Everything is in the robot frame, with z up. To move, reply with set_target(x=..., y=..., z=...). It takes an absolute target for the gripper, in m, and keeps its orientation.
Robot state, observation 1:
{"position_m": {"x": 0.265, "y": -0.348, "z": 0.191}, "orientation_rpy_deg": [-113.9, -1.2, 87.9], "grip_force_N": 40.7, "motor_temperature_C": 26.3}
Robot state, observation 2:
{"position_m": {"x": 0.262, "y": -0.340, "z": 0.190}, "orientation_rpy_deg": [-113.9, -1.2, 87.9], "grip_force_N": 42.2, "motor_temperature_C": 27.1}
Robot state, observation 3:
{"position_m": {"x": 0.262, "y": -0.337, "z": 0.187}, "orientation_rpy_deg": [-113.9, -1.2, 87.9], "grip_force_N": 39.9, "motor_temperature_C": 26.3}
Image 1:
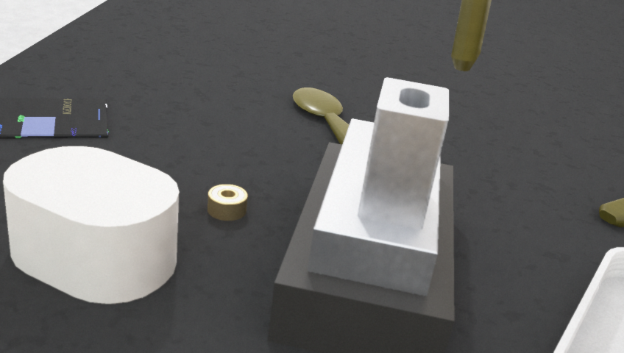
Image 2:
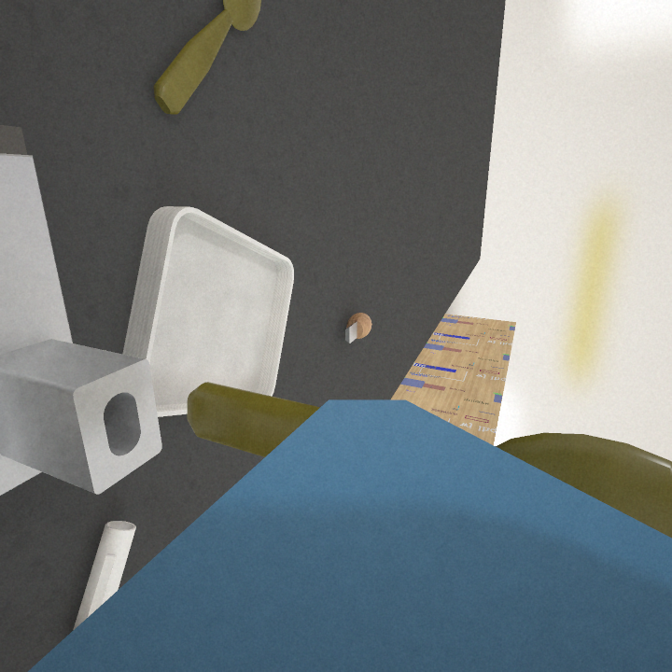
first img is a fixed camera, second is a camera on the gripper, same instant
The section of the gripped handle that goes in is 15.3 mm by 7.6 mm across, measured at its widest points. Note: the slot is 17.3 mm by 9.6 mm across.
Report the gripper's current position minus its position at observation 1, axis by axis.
{"x": -0.003, "y": 0.011, "z": -0.004}
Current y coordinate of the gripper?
-0.337 m
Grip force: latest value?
39.9 N
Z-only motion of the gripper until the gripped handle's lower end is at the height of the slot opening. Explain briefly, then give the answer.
Now at {"x": 0.262, "y": -0.337, "z": 0.187}
Move by {"x": 0.000, "y": 0.000, "z": -0.012}
x: 0.262 + 0.000 = 0.262
y: -0.337 + 0.000 = -0.337
z: 0.187 - 0.012 = 0.175
Answer: set_target(x=0.262, y=-0.337, z=0.175)
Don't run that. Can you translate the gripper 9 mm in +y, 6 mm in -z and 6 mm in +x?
set_target(x=0.268, y=-0.328, z=0.181)
